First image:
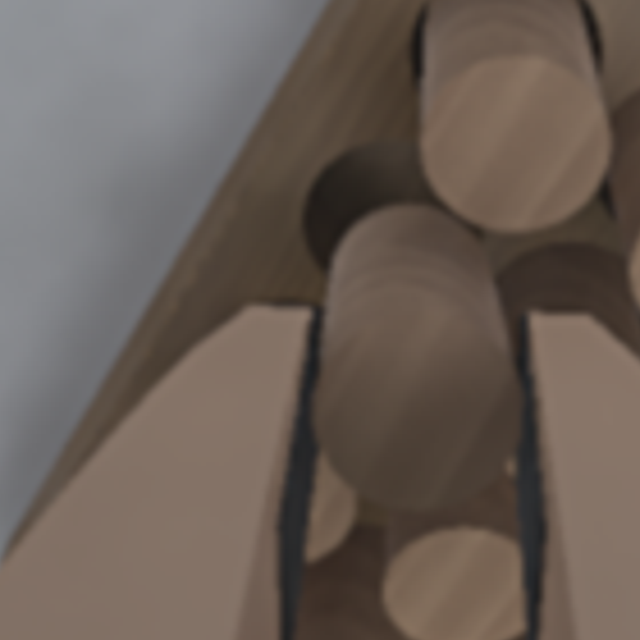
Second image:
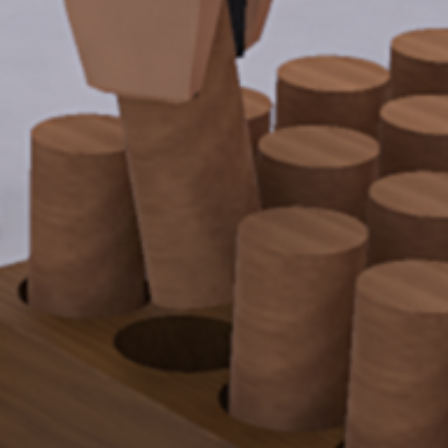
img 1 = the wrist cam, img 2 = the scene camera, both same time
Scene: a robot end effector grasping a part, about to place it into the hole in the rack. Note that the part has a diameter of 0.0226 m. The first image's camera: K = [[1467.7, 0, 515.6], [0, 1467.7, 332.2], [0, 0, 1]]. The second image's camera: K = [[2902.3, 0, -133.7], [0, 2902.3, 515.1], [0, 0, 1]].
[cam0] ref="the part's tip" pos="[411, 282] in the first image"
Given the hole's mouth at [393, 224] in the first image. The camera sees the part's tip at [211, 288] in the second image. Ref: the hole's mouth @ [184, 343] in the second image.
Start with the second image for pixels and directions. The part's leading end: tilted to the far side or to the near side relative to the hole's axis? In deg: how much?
6 deg to the near side
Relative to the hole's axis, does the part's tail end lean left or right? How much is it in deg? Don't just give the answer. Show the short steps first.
Leading end at [211, 288]
30 mm back along its center line: [185, 133]
If it were straight, that would be at [218, 136]
The difference has a component of 33.4 px left
At about 5.5 px/mm, that's 33.4 / 5.5 = 6.1 mm
Its tail end leans asin(6.1 / 30) = 12° that way, so its leading end points right
=> 12 deg left
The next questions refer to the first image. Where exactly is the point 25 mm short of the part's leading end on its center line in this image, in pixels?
[414, 333]
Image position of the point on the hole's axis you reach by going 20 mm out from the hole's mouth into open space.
[389, 288]
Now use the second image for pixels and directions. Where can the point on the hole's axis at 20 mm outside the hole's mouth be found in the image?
[188, 244]
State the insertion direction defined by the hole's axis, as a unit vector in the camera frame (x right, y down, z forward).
[0.01, 0.89, 0.46]
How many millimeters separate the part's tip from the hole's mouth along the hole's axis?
10.7 mm
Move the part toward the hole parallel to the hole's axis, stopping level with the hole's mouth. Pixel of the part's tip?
[209, 341]
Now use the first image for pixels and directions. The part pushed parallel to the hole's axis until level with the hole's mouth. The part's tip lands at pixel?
[412, 248]
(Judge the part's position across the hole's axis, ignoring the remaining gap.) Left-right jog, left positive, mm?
3.0 mm
